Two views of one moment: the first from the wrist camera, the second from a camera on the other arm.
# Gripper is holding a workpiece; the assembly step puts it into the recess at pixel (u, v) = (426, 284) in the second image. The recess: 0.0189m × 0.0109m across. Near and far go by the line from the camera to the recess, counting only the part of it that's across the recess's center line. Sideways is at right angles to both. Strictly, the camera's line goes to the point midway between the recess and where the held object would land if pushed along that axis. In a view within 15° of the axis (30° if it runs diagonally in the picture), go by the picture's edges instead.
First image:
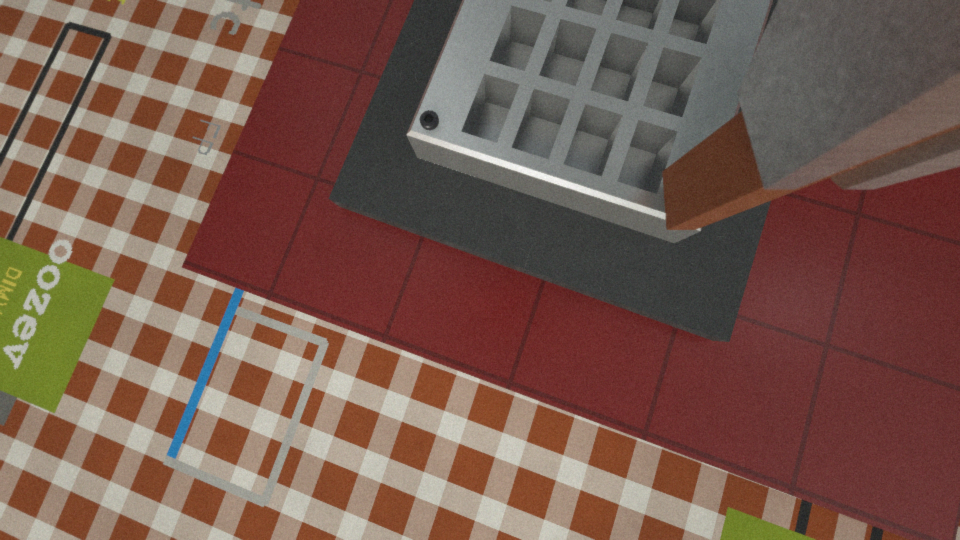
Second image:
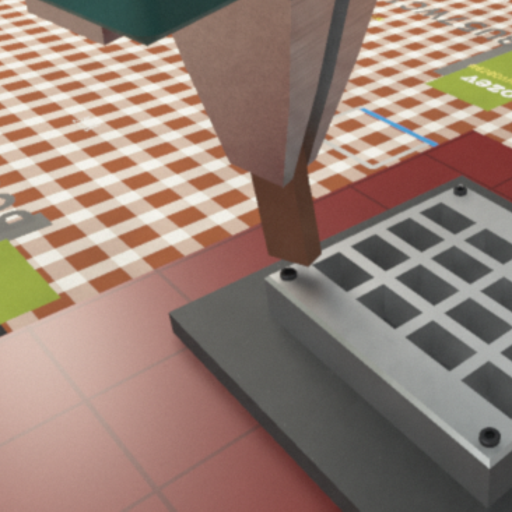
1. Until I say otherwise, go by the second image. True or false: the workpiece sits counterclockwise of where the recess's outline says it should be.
True.
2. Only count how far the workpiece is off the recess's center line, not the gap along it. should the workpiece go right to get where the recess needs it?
yes
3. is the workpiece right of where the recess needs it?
no
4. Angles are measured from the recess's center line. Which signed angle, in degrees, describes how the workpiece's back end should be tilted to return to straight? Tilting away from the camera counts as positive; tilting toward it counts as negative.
+3°
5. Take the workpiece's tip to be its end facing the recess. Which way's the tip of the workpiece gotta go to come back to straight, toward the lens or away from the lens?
Toward
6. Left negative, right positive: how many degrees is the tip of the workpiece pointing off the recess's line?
3°
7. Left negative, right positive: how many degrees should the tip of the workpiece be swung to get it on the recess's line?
-3°
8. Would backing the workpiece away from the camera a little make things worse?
Yes
